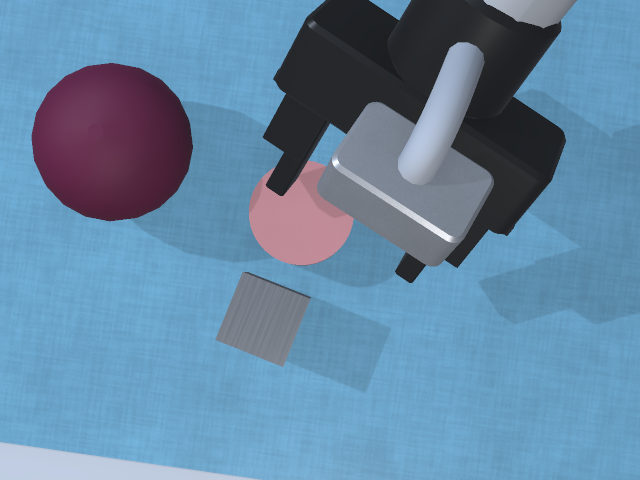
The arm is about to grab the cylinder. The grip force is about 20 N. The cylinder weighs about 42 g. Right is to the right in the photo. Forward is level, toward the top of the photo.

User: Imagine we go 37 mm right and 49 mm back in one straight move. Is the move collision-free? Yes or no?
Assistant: Yes
